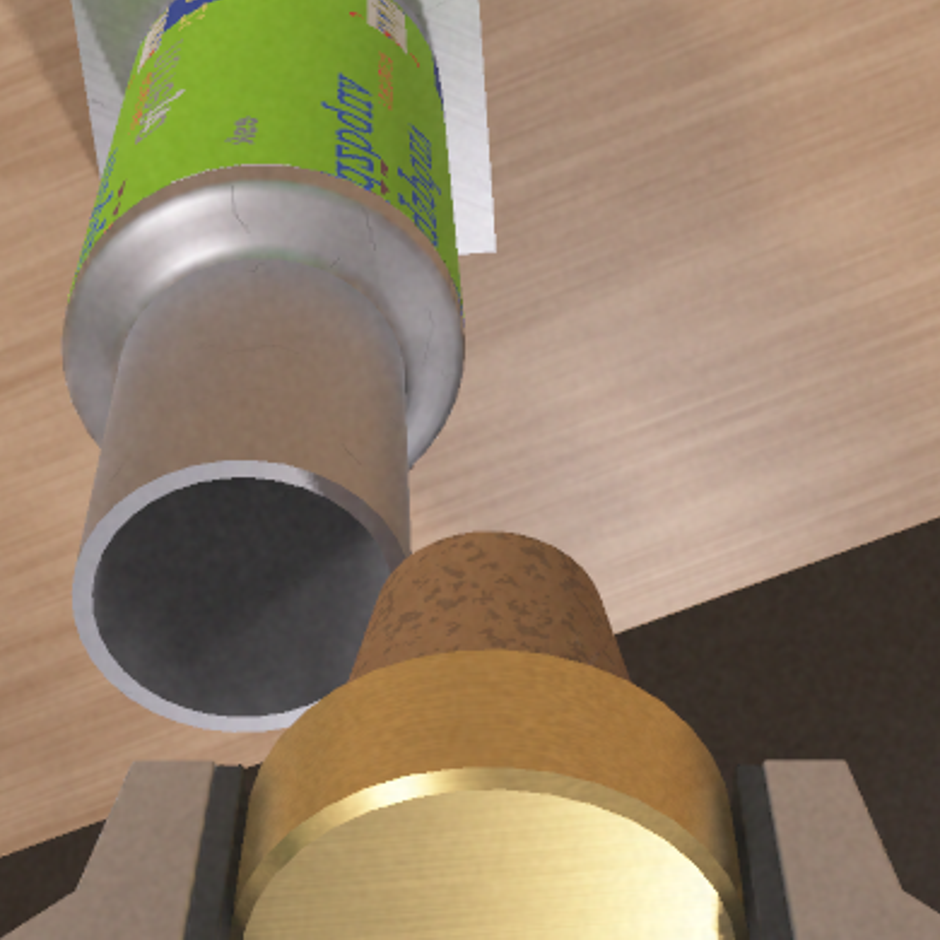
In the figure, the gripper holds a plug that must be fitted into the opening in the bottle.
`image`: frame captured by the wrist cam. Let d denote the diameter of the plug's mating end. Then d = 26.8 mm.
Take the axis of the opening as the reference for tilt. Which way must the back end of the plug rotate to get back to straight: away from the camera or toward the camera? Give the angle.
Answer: Toward the camera, 2°

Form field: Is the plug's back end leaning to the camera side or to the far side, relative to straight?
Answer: The back end leans 2° to the far side.

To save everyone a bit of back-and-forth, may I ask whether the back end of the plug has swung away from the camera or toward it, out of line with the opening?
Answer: Away

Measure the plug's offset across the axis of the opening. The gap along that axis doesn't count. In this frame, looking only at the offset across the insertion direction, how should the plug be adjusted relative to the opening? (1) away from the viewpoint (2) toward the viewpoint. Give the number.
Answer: 1

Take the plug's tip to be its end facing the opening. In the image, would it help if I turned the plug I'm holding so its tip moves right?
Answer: No

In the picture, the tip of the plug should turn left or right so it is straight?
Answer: left

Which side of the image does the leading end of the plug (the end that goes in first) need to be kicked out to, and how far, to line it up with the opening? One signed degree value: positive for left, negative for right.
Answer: 4°

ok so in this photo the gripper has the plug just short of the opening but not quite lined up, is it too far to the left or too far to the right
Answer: too far to the right
